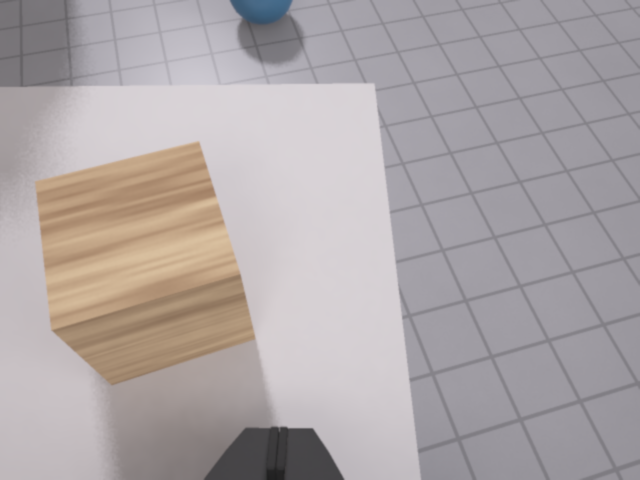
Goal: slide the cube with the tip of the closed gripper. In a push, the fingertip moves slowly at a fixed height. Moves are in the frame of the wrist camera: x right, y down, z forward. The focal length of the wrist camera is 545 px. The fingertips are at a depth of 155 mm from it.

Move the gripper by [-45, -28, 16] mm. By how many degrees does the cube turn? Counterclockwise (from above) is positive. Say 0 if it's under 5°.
-23

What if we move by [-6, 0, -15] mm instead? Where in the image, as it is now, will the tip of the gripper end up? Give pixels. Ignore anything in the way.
[253, 472]
